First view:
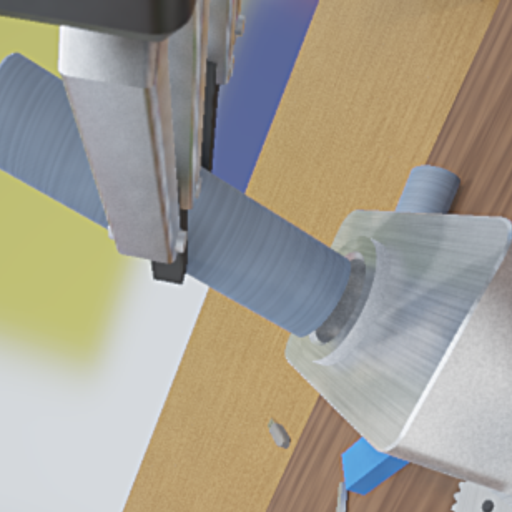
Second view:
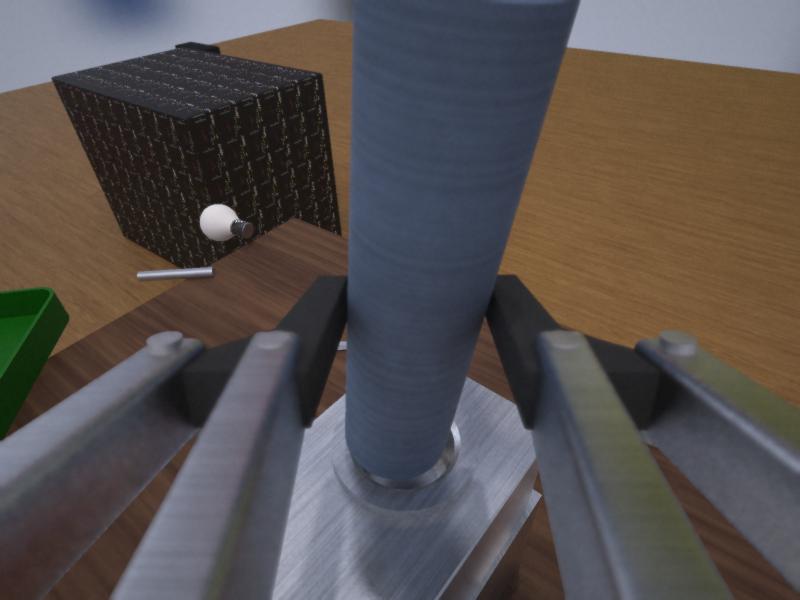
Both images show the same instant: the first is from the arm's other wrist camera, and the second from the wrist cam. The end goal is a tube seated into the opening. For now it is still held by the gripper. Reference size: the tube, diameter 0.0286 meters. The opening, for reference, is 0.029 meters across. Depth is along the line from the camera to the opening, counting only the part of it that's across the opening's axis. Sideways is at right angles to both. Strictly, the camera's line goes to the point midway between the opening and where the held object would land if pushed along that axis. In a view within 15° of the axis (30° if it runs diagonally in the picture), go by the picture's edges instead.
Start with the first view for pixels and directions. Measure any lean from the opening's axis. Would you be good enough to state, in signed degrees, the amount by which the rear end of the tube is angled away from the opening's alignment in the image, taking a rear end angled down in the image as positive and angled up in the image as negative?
-8°
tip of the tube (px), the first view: (320,297)
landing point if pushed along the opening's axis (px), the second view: (396,442)
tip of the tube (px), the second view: (396,430)
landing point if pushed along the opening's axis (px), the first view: (335,303)
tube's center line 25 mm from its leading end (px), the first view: (255,258)
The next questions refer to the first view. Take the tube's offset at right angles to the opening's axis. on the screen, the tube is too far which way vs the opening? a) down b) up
a
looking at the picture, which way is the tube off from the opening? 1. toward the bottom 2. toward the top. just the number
1
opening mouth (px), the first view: (334,299)
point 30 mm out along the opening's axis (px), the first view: (252,265)
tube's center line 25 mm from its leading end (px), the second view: (404,376)
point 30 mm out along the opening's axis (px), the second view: (402,369)
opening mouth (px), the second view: (404,439)
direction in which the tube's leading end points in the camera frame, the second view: [-0.09, 0.72, 0.68]
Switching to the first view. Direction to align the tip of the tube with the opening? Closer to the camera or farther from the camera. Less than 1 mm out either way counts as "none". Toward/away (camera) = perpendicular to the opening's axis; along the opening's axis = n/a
farther
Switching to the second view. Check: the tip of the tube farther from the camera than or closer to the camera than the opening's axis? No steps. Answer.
closer
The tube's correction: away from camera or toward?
Away from the camera.
